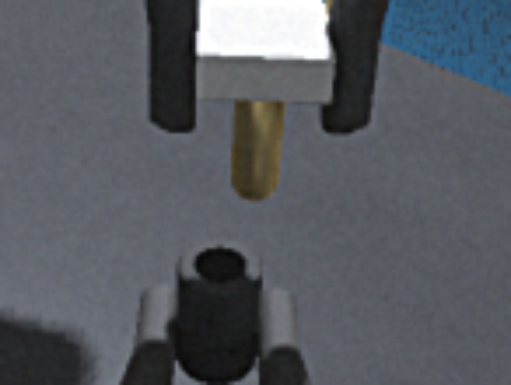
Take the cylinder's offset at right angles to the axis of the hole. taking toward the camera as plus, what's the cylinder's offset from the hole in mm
-1.5 mm

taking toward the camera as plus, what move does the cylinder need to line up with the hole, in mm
+1.5 mm

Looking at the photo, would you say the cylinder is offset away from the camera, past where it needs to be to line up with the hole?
Yes

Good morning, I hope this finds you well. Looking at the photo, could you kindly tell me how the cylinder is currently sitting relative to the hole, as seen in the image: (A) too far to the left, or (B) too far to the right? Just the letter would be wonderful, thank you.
B

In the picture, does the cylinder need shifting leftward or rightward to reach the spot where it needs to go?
It needs shifting leftward.
